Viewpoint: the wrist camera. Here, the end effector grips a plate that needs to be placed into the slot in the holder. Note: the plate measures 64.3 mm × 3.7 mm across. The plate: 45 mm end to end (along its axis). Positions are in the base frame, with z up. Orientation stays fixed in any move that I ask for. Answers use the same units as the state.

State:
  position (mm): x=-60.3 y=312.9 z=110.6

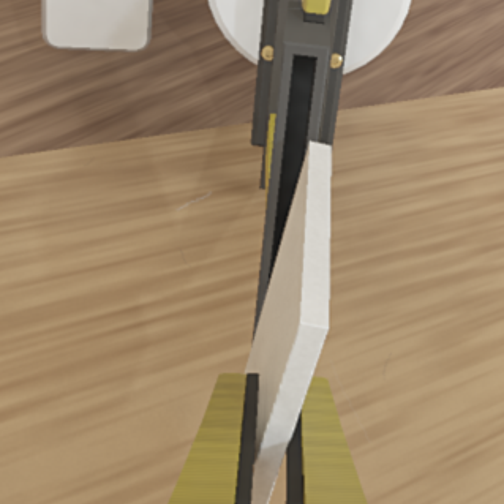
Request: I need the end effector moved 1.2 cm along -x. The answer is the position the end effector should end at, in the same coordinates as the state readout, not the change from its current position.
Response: x=-72.3 y=312.9 z=110.6
